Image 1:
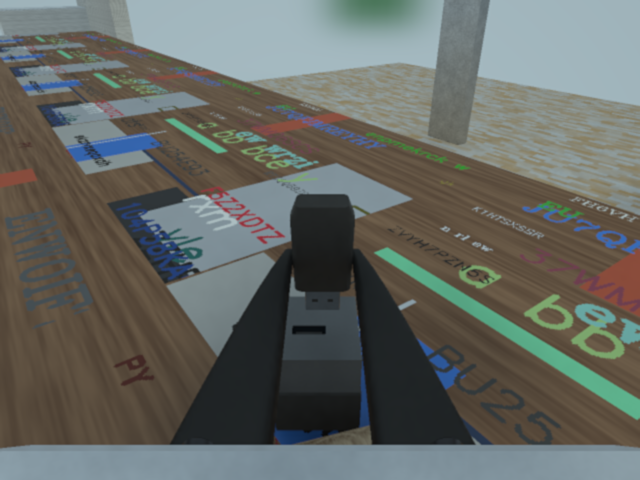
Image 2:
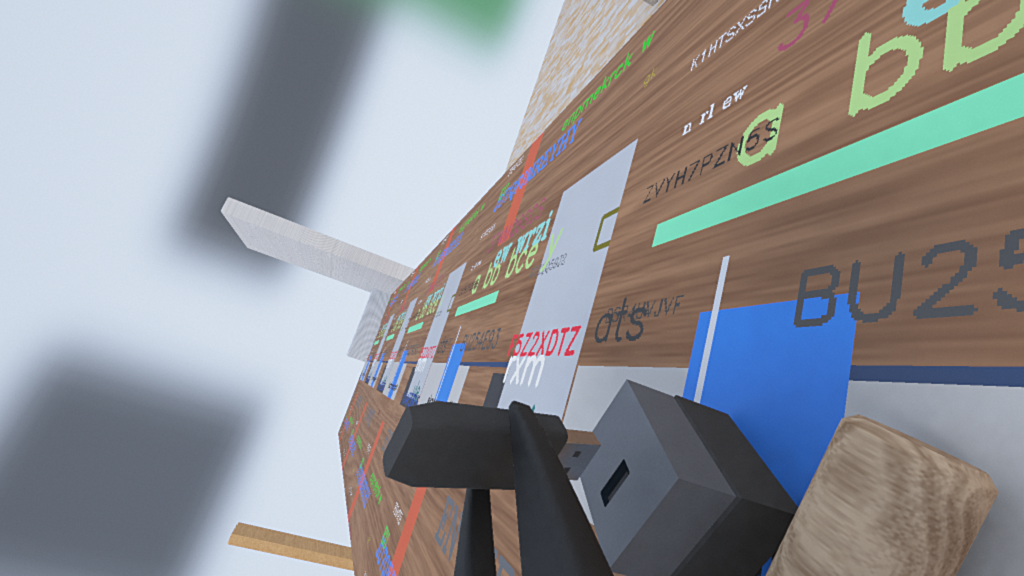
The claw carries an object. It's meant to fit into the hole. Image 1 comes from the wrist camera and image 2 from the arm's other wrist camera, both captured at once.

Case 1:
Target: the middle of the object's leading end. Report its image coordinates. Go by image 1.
[322, 305]
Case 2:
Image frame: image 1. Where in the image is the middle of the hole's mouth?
[308, 329]
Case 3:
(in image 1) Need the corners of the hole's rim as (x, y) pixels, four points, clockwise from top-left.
[292, 325], [325, 325], [325, 334], [291, 334]
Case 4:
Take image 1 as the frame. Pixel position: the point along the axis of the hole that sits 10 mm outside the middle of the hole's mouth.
[308, 308]
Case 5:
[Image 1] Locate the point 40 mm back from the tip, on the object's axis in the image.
[322, 222]
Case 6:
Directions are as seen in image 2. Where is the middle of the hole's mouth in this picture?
[614, 483]
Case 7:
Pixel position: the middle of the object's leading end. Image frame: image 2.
[585, 456]
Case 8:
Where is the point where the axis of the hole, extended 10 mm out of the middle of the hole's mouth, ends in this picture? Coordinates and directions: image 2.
[580, 472]
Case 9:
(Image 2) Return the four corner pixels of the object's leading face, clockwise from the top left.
[593, 431], [602, 445], [577, 481], [569, 466]
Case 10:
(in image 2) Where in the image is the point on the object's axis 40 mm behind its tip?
[436, 444]
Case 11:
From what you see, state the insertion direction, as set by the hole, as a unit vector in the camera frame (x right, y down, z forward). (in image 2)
[0.89, 0.36, 0.26]
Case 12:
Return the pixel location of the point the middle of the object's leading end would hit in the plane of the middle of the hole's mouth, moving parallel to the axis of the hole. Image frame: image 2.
[624, 468]
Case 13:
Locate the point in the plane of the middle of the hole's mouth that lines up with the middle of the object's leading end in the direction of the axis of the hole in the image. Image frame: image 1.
[322, 329]
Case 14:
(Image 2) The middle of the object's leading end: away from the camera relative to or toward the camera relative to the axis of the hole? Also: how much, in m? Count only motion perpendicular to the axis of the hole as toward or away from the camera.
toward, 0.003 m
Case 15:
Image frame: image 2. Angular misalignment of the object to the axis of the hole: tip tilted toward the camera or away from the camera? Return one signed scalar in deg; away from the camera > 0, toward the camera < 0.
+12.4
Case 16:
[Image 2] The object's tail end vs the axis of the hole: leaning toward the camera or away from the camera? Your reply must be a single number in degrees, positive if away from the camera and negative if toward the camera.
-12.4
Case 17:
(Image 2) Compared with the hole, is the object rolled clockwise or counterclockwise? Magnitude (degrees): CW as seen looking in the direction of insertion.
clockwise, 0.3°
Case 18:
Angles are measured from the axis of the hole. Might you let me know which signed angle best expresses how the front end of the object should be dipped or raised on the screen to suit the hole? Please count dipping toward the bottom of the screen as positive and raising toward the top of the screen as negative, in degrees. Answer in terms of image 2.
+9.7°
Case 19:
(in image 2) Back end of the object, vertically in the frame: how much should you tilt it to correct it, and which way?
9.7°, up
